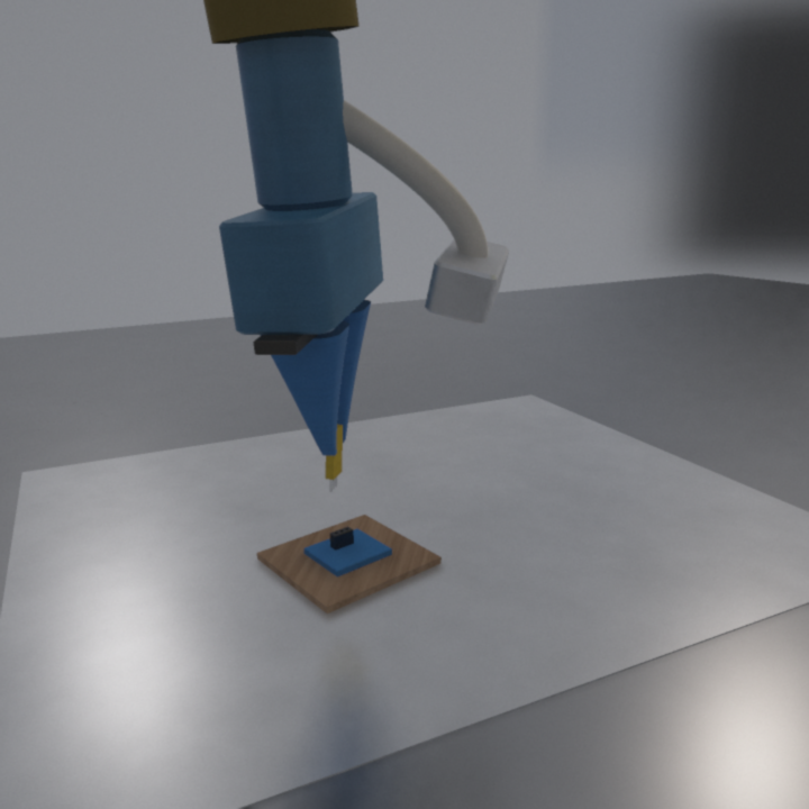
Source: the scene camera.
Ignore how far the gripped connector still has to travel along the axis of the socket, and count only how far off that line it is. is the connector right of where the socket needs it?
no
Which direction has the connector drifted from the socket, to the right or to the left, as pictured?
It has drifted to the left.
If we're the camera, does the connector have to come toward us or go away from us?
away from us
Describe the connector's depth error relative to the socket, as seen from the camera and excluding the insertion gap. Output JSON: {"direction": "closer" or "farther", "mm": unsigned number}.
{"direction": "closer", "mm": 11.2}
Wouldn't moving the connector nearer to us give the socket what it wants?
No
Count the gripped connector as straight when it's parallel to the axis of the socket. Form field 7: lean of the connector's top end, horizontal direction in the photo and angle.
Right, 3.3°
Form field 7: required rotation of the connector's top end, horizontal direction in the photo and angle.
Left, 3.3°
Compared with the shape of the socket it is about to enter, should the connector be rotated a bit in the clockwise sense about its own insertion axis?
Yes
